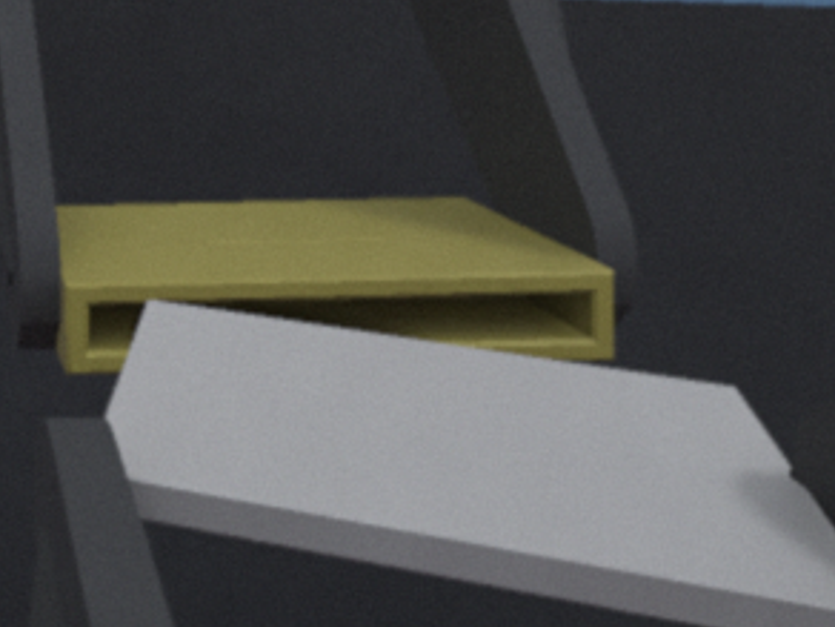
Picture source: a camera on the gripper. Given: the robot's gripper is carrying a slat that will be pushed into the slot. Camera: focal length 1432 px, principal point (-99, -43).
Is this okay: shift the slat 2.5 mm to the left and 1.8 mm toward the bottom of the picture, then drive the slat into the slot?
Not yet. Tilt the slat's rear end 18 degrees to the right and 4 degrees toward the top of the picture, pivoting on its leading end. Turn it 5 degrees anticlockwise, as seen from its rear end. Then make that move, and slide it straight in.

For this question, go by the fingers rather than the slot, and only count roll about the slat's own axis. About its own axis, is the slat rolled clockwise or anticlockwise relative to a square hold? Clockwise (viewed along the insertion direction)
Clockwise

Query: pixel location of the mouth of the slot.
(342, 323)

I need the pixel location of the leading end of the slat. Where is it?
(424, 356)

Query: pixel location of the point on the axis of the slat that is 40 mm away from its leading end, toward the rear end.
(457, 542)

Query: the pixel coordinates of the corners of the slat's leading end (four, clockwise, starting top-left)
(148, 299), (733, 386), (729, 419), (146, 329)

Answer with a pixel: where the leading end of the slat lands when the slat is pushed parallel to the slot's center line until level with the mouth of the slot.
(363, 307)
